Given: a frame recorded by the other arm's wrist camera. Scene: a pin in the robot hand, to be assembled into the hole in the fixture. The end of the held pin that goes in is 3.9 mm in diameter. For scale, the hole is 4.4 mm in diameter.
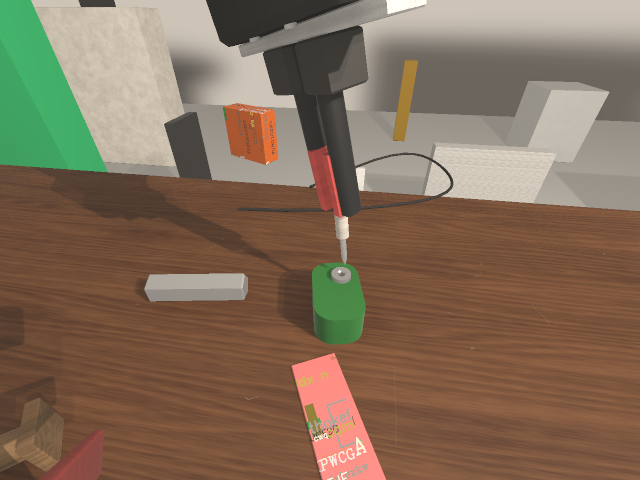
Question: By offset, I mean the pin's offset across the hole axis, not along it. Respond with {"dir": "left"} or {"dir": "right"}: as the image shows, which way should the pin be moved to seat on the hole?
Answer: {"dir": "left"}

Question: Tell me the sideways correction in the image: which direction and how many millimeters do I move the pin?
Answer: Left, 2.1 mm

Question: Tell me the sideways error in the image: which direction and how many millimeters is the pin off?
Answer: Right, 2.1 mm

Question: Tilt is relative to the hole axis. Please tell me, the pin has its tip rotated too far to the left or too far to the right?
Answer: Too far to the right.

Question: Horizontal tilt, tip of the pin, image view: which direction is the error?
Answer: Right

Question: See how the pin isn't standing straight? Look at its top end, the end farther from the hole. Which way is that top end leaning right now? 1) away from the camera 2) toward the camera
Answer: 1

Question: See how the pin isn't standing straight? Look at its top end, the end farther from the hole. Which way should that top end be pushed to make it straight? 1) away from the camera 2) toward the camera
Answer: 2
